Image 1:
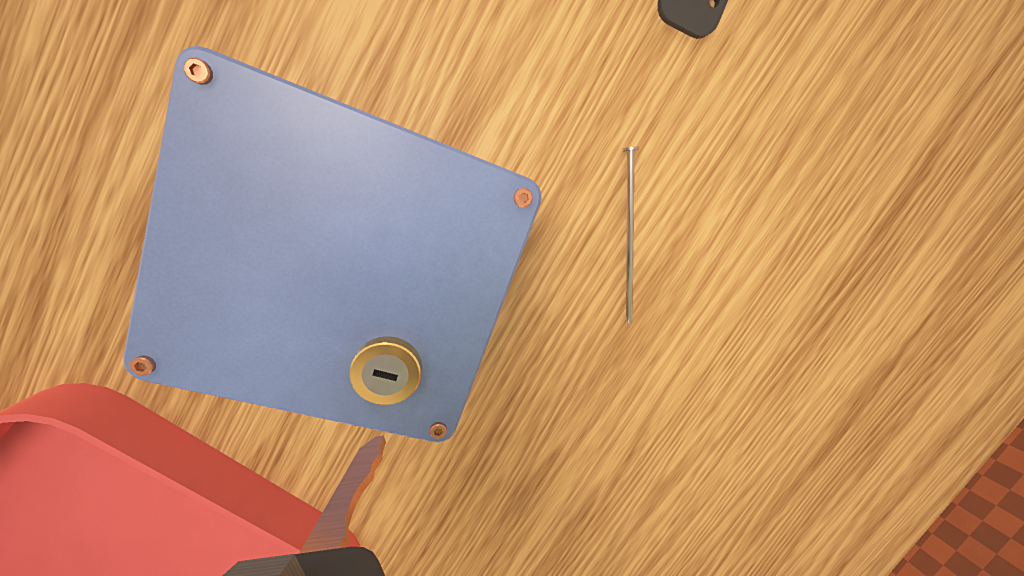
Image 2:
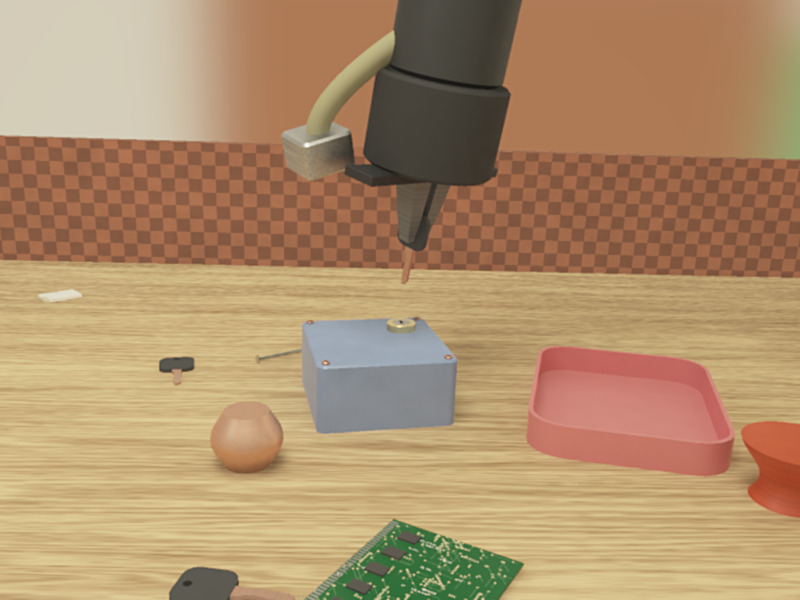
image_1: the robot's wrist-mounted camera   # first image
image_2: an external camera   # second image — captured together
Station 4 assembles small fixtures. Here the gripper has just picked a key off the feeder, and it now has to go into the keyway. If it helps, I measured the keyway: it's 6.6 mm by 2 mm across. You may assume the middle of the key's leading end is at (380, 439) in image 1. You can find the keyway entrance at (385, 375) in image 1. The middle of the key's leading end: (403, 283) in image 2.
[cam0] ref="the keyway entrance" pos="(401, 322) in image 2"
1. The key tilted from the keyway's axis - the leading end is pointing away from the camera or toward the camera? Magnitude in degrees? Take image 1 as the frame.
toward, 7°
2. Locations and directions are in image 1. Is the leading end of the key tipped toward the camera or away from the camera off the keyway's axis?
toward
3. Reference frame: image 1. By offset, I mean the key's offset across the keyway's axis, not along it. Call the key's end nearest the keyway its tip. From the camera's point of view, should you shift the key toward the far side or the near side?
The near side
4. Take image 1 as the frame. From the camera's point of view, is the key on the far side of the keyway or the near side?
The far side
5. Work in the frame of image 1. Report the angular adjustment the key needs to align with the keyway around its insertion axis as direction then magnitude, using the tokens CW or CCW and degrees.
CW 32
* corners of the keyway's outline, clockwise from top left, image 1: (374, 368), (398, 374), (396, 381), (372, 375)
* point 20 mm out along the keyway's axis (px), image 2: (402, 293)
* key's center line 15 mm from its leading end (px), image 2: (407, 262)
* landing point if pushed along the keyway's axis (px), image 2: (401, 320)
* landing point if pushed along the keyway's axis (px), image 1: (396, 381)
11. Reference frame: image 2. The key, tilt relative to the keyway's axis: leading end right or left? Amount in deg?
left, 8°
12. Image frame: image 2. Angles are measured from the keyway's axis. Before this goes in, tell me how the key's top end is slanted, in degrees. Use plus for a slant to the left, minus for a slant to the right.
-8°
